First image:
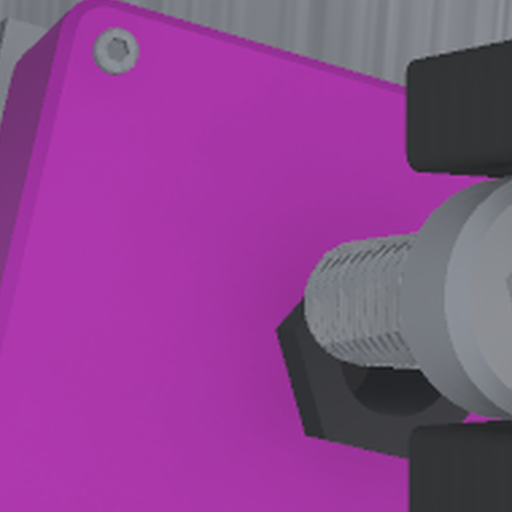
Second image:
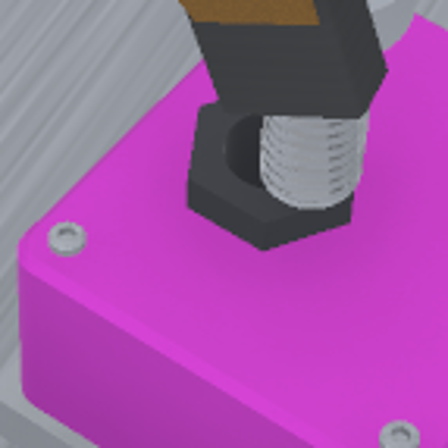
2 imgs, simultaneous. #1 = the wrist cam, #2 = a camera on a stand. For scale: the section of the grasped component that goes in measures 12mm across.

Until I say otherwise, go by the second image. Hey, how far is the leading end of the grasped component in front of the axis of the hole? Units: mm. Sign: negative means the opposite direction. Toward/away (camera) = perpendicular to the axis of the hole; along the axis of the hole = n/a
6.9
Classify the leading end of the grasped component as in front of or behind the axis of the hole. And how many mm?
6.9 mm in front
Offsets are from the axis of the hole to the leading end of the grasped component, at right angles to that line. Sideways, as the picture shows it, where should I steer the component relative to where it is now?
Further left
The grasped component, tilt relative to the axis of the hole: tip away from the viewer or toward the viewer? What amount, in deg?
0°
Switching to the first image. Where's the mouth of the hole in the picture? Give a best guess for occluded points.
x=398, y=355
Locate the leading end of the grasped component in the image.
x=358, y=302
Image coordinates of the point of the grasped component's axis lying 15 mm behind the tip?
x=433, y=301
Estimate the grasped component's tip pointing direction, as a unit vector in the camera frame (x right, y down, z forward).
[-0.23, 0.00, 0.97]
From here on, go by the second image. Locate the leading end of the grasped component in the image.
x=310, y=172
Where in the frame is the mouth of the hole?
x=275, y=149
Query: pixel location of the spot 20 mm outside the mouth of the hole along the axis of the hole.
x=286, y=29
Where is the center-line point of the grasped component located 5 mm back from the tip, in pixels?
x=313, y=143
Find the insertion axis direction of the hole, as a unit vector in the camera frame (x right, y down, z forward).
[0.05, 0.50, 0.87]
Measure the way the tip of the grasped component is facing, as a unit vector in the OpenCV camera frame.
[0.05, 0.50, 0.87]
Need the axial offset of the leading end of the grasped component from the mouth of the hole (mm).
4.3
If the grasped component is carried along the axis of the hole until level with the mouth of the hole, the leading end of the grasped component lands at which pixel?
x=307, y=197
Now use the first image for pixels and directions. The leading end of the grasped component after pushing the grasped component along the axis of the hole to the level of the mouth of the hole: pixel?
x=340, y=303
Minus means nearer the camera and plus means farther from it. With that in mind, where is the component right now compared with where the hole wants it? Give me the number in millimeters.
-6.3 mm
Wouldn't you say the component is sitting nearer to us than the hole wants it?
Yes
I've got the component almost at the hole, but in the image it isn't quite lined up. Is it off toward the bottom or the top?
top
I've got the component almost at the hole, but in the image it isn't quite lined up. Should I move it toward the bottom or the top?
bottom
